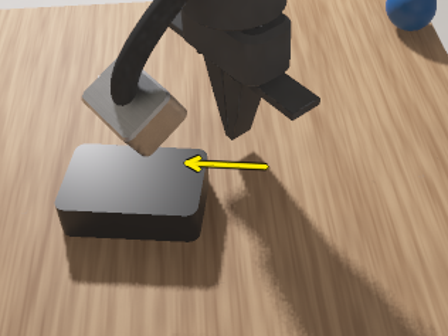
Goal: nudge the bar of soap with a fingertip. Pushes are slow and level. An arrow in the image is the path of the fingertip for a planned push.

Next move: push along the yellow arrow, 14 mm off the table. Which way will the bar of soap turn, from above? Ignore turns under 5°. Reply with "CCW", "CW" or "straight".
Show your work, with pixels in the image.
The push goes from [265, 166] to [187, 163].
In the image, it goes mostly left.
The center of mass is at [136, 191].
The push's line passes above the center of mass.
Pushing left, above the center of mass, turns it counterclockwise.
Answer: CCW
